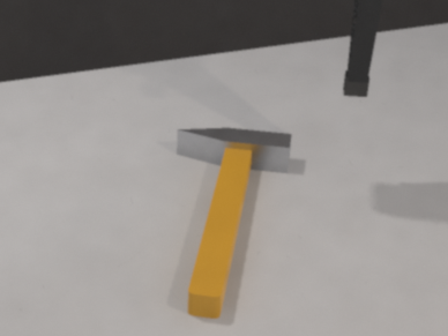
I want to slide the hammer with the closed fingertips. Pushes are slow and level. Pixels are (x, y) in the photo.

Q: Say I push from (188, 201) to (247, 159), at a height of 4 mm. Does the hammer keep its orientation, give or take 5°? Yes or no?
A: No
